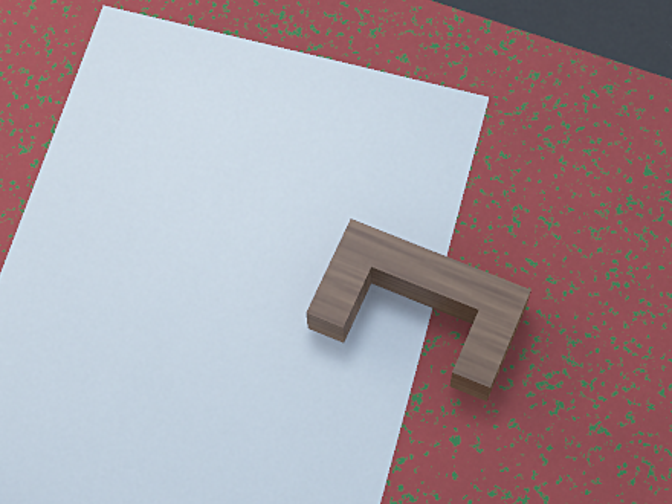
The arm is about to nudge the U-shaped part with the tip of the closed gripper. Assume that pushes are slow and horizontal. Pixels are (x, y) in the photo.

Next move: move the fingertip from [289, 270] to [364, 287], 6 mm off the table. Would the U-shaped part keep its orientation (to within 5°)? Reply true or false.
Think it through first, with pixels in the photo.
In the photo, it goes mostly right.
The center of mass is at [422, 299].
The push's line passes through the center of mass.
Pushing right, through the center of mass, slides it with almost no turn.
Answer: true
